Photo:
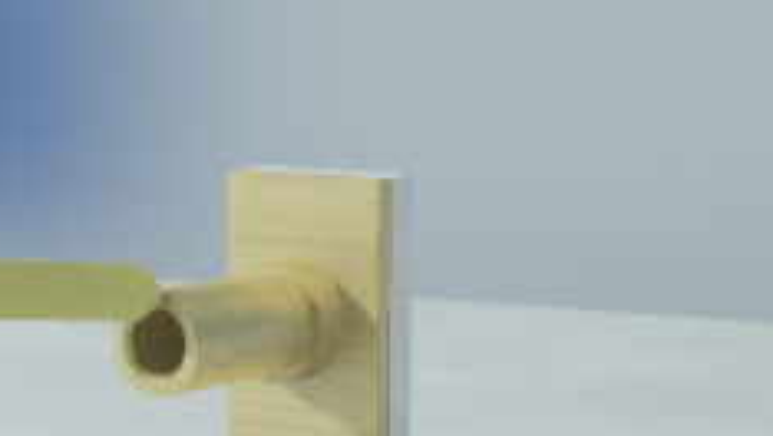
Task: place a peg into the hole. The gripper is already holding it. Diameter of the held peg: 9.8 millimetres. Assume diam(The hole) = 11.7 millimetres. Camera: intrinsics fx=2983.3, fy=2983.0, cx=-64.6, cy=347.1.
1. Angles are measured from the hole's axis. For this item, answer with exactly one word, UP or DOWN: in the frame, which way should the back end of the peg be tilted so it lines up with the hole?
DOWN
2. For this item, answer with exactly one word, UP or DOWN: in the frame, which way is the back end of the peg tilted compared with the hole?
UP
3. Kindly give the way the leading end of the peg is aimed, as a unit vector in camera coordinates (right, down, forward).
[0.65, 0.00, 0.76]
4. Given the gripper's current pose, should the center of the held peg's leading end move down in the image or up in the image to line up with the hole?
down
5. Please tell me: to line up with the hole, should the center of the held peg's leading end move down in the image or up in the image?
down
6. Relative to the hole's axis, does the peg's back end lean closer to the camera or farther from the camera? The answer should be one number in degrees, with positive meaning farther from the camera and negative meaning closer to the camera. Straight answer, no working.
-3
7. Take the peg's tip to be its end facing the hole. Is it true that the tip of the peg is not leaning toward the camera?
Yes
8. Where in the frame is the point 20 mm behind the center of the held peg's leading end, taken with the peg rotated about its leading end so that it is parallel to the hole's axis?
[76, 304]
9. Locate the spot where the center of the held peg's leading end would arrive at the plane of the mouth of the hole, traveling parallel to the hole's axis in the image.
[153, 292]
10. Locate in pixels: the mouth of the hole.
[154, 343]
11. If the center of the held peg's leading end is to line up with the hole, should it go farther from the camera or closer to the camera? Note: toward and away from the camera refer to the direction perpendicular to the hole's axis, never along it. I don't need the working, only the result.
farther
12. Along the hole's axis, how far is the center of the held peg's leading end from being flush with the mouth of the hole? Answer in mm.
0.4 mm
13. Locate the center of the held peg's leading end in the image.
[152, 292]
